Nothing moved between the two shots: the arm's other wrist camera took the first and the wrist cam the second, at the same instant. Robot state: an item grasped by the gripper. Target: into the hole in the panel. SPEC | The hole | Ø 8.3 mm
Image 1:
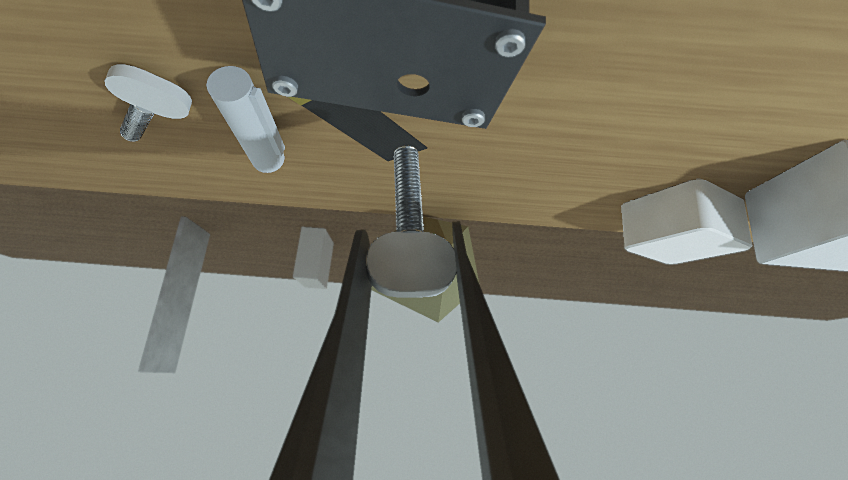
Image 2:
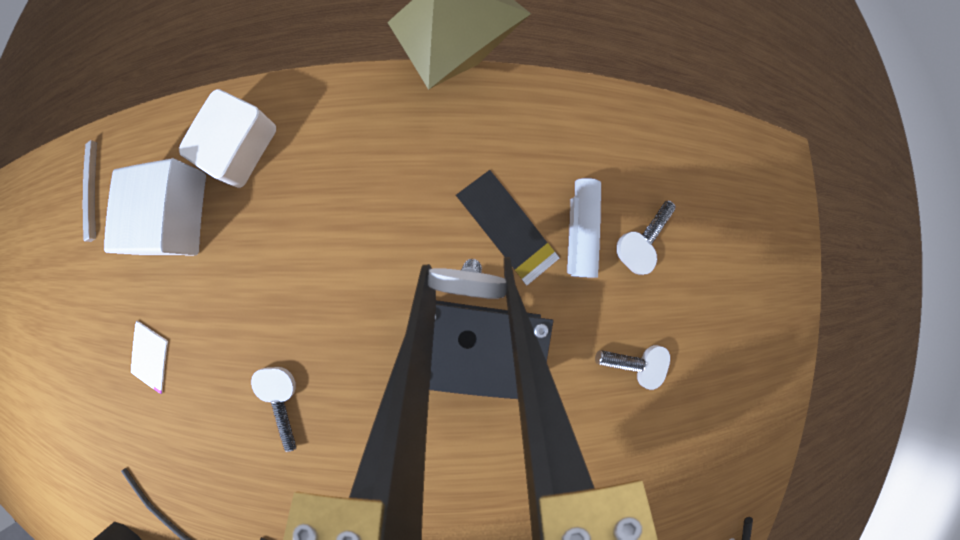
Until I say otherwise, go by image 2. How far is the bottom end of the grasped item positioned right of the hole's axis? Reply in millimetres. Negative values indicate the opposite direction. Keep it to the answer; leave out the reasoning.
2.1
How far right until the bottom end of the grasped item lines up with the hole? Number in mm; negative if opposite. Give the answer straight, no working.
-2.1
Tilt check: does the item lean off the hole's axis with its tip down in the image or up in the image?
up
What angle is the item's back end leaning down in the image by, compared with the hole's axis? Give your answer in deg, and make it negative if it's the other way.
8
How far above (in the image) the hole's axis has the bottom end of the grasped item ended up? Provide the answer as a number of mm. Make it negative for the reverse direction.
31.1
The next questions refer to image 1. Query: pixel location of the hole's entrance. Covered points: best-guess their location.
[413, 85]
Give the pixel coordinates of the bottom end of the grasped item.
[405, 152]
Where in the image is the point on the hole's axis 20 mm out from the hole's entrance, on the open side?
[406, 156]
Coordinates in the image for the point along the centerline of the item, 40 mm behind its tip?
[412, 269]
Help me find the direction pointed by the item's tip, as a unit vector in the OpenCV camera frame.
[-0.06, -0.89, 0.45]
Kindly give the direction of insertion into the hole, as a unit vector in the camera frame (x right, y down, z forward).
[0.07, -0.94, 0.32]
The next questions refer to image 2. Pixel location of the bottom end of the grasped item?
[472, 267]
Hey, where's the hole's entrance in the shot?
[467, 339]
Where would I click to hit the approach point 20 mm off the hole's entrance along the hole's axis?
[471, 349]
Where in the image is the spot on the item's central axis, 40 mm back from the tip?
[467, 283]
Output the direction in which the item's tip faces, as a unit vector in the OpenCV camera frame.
[0.02, -0.13, 0.99]
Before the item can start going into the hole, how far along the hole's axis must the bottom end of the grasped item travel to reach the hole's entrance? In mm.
1.3 mm
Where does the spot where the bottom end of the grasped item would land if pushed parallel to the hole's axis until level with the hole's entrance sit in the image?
[472, 267]
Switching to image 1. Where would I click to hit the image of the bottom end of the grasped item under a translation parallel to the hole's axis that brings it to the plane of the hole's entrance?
[406, 149]
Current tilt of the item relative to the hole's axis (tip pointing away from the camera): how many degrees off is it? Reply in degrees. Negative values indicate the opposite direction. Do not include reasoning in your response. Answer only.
9
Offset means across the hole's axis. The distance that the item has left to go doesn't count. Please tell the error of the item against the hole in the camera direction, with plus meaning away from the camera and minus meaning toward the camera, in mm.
+31.2 mm
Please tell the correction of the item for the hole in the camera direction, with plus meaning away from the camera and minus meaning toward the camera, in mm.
-31.2 mm
